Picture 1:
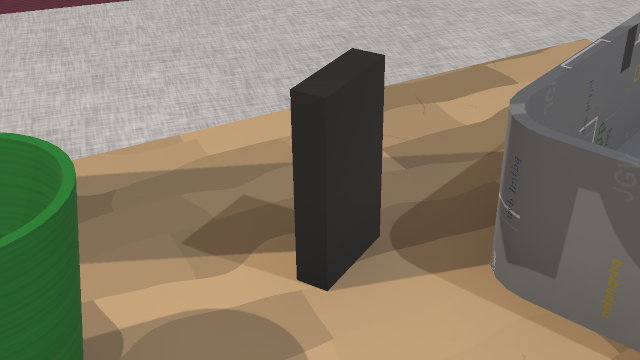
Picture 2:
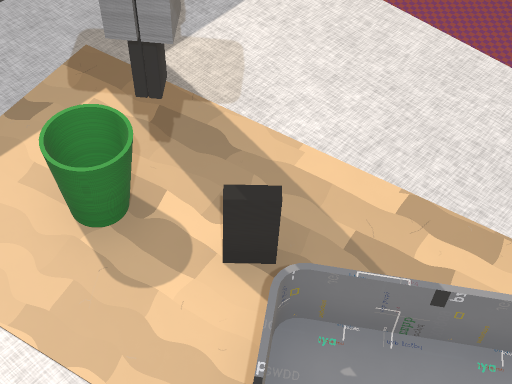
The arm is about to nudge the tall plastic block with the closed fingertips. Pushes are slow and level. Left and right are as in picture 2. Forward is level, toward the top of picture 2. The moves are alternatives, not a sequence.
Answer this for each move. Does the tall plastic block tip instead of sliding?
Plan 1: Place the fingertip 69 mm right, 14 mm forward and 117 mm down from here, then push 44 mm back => Yes
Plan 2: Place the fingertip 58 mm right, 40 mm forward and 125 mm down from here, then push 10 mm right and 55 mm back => Yes
